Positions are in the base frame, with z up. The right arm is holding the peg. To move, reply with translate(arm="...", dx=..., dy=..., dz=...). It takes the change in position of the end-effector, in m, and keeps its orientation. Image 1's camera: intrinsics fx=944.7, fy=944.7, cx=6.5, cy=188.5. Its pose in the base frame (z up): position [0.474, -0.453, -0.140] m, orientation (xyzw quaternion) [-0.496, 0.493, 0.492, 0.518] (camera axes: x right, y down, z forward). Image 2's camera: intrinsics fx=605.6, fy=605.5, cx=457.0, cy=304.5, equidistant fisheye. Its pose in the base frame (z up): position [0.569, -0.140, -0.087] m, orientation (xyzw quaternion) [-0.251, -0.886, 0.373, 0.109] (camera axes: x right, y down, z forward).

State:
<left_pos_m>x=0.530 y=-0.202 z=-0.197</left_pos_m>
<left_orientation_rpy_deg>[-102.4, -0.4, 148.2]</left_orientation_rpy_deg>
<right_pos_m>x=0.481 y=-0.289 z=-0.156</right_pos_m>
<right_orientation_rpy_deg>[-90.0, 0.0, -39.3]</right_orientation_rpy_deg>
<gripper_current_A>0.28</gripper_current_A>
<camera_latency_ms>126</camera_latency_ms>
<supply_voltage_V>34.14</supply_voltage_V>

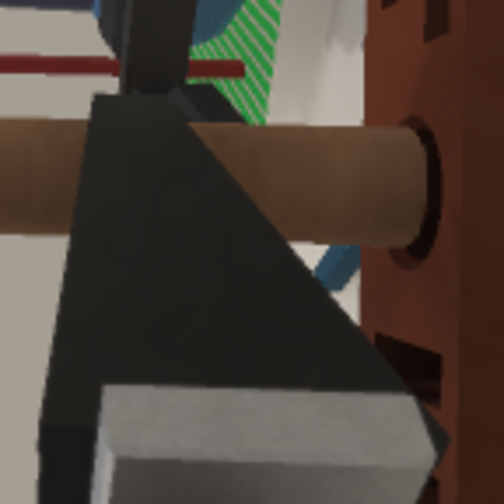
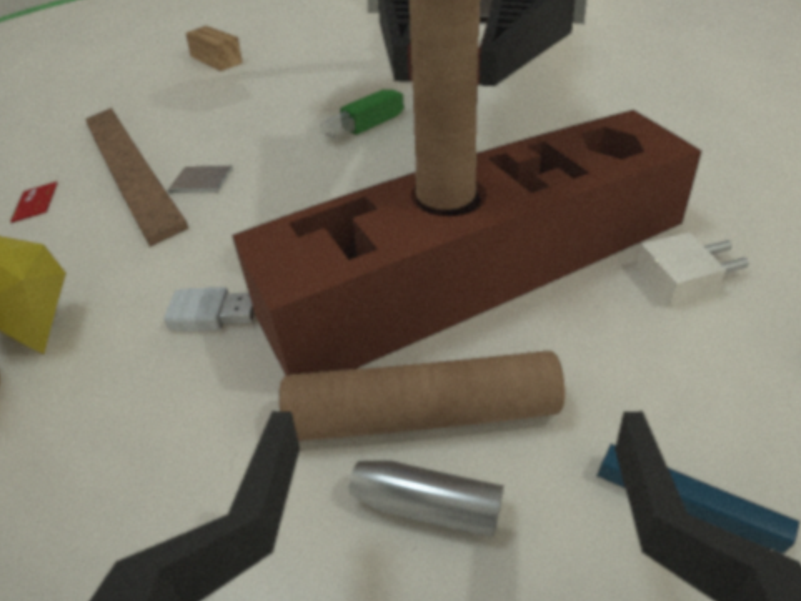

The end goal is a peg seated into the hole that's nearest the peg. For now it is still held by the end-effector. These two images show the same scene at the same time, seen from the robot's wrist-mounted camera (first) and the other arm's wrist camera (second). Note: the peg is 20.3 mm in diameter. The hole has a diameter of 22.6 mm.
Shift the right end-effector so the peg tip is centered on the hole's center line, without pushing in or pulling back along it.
translate(arm="right", dx=-0.001, dy=0.000, dz=0.000)
